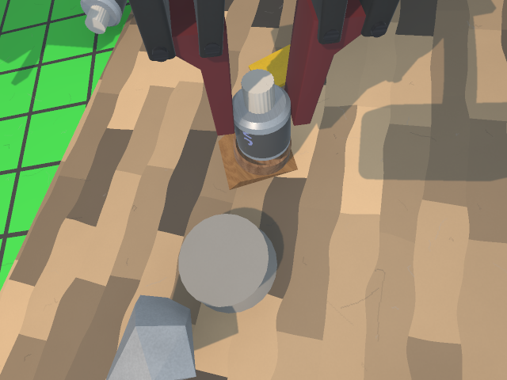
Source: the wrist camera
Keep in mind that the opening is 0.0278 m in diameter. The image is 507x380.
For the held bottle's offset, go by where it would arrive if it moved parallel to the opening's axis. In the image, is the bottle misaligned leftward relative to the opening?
No
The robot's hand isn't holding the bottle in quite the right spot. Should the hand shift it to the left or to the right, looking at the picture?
It should shift it to the left.
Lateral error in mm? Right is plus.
0.8 mm
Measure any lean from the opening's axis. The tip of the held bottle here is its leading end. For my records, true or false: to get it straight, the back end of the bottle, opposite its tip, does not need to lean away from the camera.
True
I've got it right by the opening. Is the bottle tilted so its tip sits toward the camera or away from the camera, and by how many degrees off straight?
Tip toward the camera, 2°
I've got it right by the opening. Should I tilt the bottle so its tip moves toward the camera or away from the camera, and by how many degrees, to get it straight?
Tip away from the camera, 2°
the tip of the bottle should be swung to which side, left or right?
left
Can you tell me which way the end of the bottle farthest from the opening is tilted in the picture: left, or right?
Left
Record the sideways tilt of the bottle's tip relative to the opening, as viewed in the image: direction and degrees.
Right, 6°
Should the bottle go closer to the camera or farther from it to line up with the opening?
Farther
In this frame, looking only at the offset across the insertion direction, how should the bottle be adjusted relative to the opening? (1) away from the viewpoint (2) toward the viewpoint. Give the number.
1
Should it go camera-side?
No.
